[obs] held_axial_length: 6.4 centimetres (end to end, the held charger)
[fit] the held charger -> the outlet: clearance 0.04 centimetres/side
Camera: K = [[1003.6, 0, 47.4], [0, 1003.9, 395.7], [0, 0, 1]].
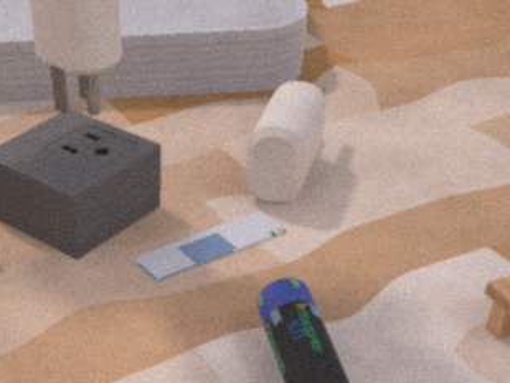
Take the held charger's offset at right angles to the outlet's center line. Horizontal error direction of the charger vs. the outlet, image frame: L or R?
L
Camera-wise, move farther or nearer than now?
Farther
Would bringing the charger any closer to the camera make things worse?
Yes
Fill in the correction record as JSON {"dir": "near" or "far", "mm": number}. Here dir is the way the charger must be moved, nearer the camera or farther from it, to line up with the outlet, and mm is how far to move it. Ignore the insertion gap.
{"dir": "far", "mm": 3.5}
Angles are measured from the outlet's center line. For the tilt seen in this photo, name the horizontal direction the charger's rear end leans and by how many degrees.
Left, 3°
